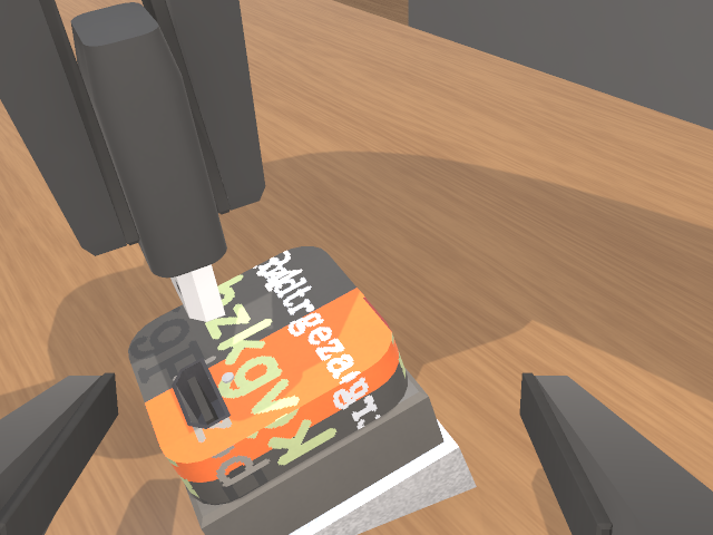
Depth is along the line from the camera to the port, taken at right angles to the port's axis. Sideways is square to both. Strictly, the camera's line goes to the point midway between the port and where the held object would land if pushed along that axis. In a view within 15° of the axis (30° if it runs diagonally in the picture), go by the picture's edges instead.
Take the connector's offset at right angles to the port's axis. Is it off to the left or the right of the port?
right

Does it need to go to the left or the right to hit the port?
left

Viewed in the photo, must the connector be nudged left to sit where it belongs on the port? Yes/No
Yes

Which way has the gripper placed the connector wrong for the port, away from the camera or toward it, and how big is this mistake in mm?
Toward the camera, 4.8 mm.

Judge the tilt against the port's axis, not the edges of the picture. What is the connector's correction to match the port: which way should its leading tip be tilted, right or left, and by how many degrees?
Right, 9 degrees

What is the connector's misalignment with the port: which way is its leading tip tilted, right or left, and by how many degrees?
Left, 9 degrees

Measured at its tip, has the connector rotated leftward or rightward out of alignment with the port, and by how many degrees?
Leftward, 9°
